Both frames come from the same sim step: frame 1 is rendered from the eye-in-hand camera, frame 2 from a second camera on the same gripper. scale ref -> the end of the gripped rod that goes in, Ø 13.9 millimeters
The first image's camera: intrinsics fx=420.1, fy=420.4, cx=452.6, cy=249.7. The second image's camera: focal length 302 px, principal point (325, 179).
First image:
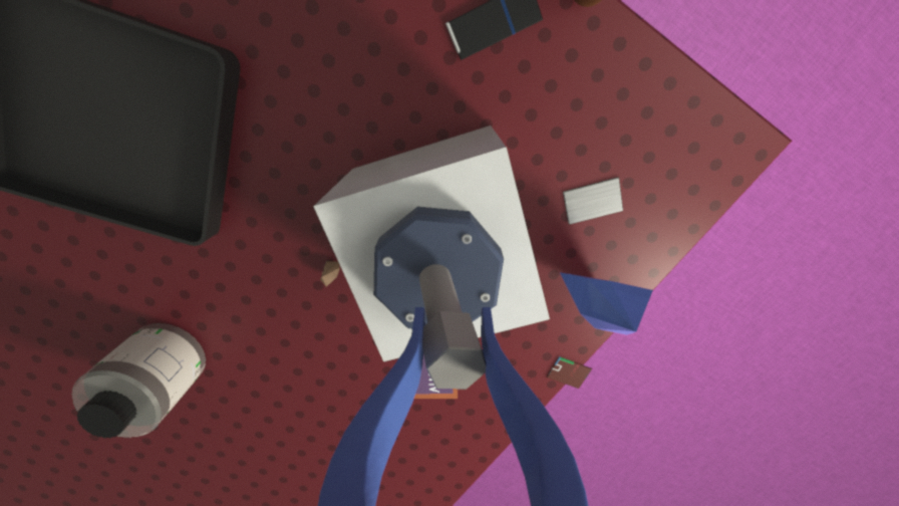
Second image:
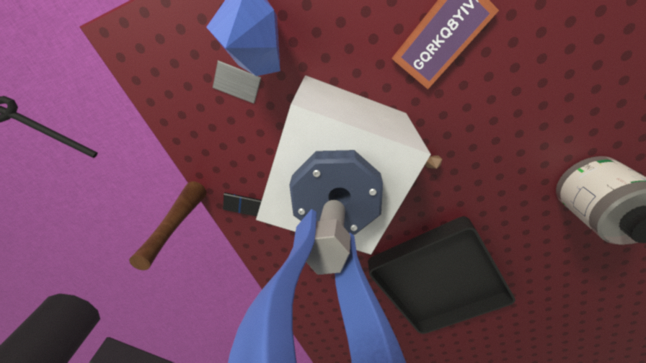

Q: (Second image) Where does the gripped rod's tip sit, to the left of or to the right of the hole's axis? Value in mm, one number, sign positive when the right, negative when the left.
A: -3.3
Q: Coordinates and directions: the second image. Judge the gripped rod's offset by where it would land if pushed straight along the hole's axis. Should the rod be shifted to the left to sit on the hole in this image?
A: No
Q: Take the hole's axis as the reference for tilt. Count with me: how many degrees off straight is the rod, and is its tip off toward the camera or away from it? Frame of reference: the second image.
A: 13.2 degrees, away from the camera.
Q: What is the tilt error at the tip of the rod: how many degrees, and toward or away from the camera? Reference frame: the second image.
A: 13.2° away from the camera
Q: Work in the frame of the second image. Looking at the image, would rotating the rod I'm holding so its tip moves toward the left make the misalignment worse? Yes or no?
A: No
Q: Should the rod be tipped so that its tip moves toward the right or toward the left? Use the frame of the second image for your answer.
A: Its tip should move toward the left.
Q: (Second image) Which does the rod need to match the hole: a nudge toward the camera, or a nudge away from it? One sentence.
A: It needs a nudge toward the camera.
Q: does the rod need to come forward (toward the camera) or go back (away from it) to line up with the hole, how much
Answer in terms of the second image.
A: forward, 6.7 mm
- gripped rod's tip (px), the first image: (434, 277)
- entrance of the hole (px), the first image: (438, 286)
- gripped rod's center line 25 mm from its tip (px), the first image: (444, 314)
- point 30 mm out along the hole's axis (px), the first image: (436, 322)
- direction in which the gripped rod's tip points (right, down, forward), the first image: [-0.18, -0.52, 0.84]
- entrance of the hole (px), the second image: (339, 197)
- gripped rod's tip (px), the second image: (334, 210)
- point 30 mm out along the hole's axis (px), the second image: (339, 227)
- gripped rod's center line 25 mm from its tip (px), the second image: (330, 228)
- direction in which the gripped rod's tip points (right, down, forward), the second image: [0.10, -0.29, 0.95]
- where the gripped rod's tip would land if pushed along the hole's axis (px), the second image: (334, 205)
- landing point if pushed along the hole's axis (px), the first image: (435, 272)
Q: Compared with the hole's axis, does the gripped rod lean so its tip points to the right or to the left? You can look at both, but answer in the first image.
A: left
